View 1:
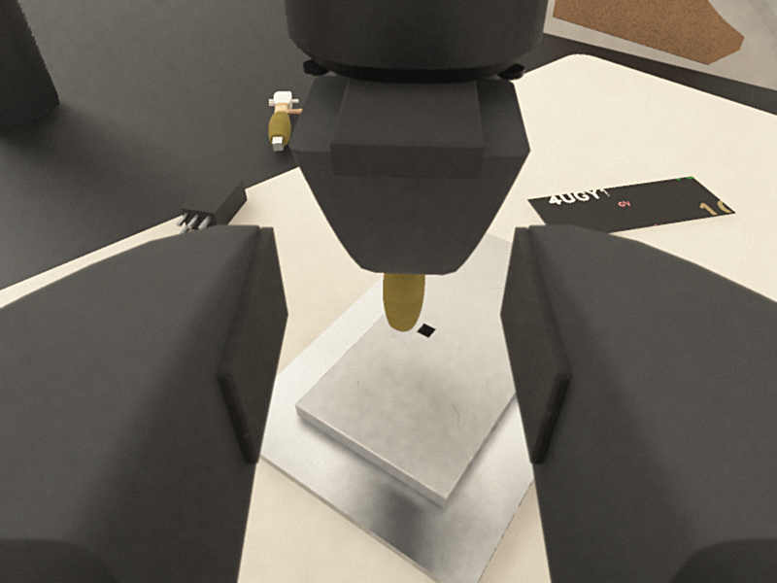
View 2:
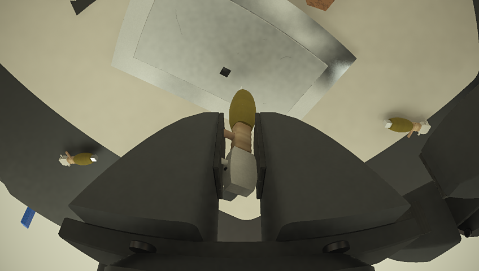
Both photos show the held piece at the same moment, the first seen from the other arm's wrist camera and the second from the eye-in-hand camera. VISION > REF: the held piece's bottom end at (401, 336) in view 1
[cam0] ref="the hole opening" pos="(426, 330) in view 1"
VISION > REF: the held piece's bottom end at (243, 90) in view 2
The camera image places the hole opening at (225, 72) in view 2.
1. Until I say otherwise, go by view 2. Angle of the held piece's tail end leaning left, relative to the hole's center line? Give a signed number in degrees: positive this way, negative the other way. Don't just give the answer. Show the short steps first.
Leading end at (243, 90)
50 mm back along its center line: (240, 160)
If it were straight, that would be at (245, 161)
The difference has a component of 5.0 px left
At about 2.88 px/mm, that's 5.0 / 2.88 = 1.7 mm
Its tail end leans asin(1.7 / 50) = 2° that way, so its leading end points right
So: 2
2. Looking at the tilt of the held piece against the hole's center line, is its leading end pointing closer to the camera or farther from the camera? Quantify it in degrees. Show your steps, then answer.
Leading end at (243, 90)
50 mm back along its center line: (240, 160)
If it were straight, that would be at (245, 161)
The difference has a component of 1.5 px closer to the camera
At about 1.91 px/mm, that's 1.5 / 1.91 = 0.8 mm
Its tail end leans asin(0.8 / 50) = 1° that way, so its leading end points farther from the camera
So: farther, 1°
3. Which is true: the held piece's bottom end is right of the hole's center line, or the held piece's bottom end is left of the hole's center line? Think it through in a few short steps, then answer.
Leading end at (243, 90), hole at (225, 72)
Gap along the axis ≈ 7.5 mm
Pushed straight in, it lands at (243, 84)
Its miss has a component of 18.4 px right
Scale that way ≈ 1.8 px/mm
Offset = 18.4 / 1.8 = 10.2 mm
So: right
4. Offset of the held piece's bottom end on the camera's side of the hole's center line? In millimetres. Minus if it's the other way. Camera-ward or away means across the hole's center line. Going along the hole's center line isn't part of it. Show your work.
View 2: leading end at (243, 90), hole at (225, 72)
View 1: leading end at (401, 336), hole at (426, 330)
Let g be the gap along the axis, d the offset away from view 2's camera, and s the offset to the right in view 2
s ≈ 10.2 mm
In view 2 it looks 8.6 mm out along the axis: 0.41 g + 0.91 d - 0.1 s = 8.6
In view 1 it looks -2.1 mm out along the axis: 0.68 g + 0.02 d - 0.73 s = -2.1
Solving: g = 7.7 mm, d = 7.1 mm
So: -7.1
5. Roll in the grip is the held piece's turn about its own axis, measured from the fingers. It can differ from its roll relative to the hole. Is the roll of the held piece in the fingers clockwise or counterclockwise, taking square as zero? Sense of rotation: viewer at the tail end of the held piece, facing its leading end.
clockwise
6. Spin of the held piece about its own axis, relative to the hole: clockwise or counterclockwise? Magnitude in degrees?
counterclockwise, 1°
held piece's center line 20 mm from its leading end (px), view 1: (403, 287)
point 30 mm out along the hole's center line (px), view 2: (221, 100)
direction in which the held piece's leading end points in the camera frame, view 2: [0.03, -0.65, 0.76]
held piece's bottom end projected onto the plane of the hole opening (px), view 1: (401, 352)
